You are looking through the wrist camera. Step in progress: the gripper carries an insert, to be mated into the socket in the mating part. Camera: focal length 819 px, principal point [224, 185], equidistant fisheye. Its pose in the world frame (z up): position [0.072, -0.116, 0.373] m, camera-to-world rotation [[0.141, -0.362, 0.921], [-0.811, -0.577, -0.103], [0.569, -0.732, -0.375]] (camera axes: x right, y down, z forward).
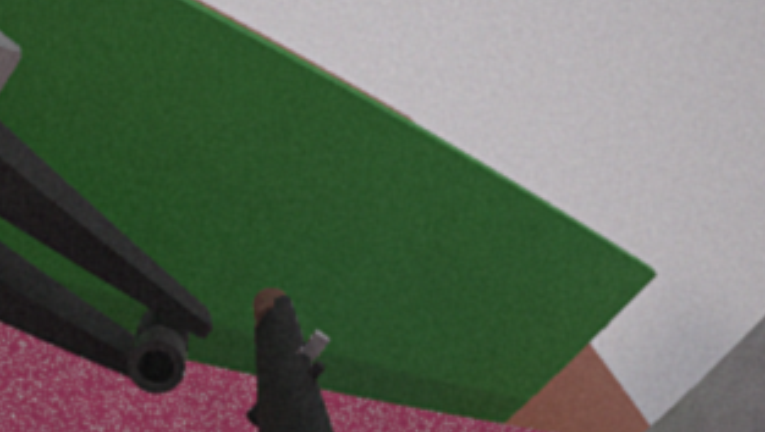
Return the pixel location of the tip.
[270, 303]
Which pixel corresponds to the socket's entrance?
[156, 367]
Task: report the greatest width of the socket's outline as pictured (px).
36 px
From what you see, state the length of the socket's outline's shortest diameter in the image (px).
32 px
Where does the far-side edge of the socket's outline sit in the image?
[155, 383]
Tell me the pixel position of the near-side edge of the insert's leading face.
[271, 286]
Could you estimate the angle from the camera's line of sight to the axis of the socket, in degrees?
23.4°
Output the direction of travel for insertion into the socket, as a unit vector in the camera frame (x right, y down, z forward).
[0.00, -0.18, 0.98]
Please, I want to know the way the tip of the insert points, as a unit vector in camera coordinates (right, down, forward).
[-0.02, -0.28, 0.96]
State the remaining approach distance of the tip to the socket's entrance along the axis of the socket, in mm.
0 mm
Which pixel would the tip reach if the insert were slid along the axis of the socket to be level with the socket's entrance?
[270, 302]
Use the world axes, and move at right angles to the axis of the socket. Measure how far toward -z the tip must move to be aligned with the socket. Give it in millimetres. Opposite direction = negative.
24
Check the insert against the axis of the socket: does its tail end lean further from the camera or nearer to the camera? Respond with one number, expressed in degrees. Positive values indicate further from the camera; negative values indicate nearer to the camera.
6.1
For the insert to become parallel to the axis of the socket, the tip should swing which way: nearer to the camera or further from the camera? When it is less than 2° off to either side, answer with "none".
further
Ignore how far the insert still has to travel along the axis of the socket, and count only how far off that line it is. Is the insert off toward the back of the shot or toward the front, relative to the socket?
Toward the front
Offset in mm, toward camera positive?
15 mm
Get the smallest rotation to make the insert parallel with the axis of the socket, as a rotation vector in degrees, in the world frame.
[-1, 4, -4]
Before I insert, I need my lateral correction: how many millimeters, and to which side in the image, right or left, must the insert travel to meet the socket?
22 mm, left
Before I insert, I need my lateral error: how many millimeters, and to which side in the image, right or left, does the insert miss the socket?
22 mm, right
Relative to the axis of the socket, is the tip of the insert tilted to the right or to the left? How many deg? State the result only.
left, 1.3°
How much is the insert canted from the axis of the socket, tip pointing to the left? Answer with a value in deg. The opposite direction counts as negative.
1.3
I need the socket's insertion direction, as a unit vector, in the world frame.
[0.97, 0.00, -0.24]
